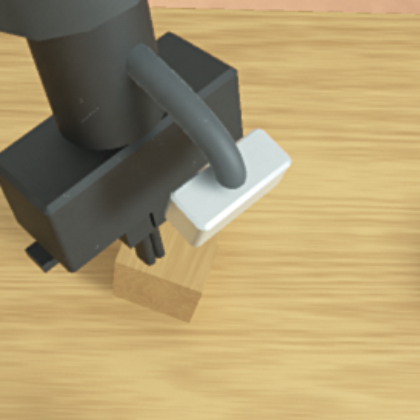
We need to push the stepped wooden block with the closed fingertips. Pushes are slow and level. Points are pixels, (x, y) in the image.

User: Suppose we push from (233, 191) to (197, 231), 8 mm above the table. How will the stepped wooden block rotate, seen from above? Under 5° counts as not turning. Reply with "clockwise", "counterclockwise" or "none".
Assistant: none
